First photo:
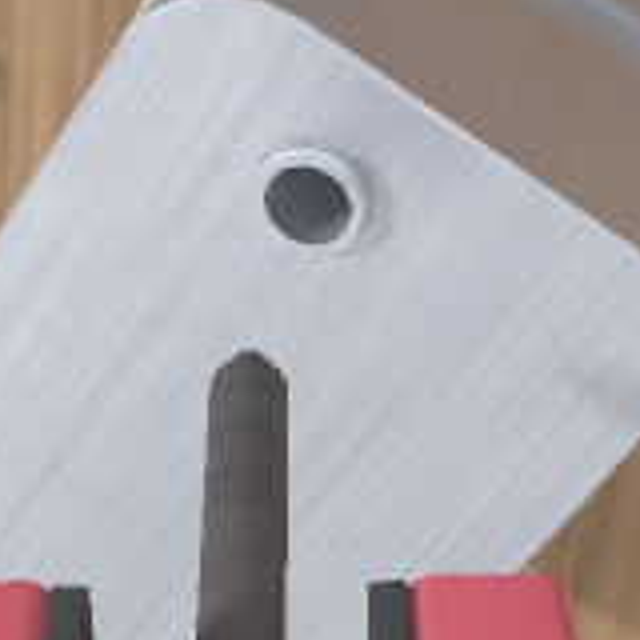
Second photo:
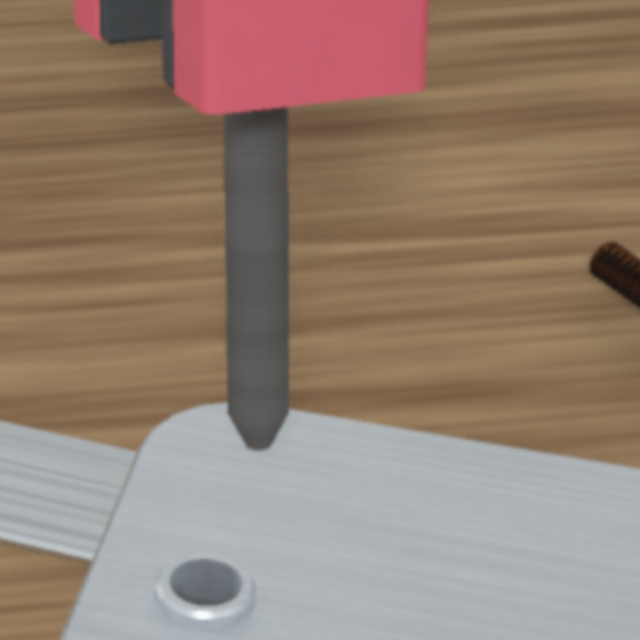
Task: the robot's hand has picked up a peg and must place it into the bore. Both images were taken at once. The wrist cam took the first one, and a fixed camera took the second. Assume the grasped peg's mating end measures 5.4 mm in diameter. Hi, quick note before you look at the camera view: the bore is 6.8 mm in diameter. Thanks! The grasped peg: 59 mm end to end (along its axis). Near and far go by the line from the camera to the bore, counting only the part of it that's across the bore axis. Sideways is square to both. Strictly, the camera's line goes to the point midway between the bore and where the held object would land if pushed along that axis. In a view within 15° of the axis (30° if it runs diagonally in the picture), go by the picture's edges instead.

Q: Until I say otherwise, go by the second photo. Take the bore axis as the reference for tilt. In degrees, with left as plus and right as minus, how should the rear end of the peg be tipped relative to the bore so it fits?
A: -5°
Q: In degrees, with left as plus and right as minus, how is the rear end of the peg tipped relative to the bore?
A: +5°
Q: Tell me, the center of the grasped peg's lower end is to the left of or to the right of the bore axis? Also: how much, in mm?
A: Right, 4 mm
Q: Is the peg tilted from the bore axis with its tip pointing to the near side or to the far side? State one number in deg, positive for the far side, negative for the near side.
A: -15
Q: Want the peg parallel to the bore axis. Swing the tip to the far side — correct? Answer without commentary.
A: Yes
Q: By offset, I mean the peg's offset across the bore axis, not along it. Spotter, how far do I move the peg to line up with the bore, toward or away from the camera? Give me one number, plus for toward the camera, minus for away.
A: +2 mm
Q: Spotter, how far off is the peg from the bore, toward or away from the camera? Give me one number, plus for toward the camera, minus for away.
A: -2 mm
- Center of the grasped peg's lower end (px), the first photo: (249, 361)
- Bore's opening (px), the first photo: (307, 205)
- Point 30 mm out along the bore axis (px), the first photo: (181, 434)
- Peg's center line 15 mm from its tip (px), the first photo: (245, 495)
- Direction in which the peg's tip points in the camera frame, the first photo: [-0.02, -0.54, 0.84]
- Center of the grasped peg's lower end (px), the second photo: (258, 446)
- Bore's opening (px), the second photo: (205, 582)
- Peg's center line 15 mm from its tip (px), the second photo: (257, 286)
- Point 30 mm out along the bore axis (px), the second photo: (223, 315)
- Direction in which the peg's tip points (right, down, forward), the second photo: [0.05, 0.92, 0.38]
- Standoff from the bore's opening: 15 mm
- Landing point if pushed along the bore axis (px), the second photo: (248, 575)
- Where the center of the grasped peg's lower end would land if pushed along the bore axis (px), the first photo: (308, 253)
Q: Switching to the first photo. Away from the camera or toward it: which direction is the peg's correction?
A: Toward the camera.
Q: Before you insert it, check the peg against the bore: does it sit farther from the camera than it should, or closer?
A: Farther
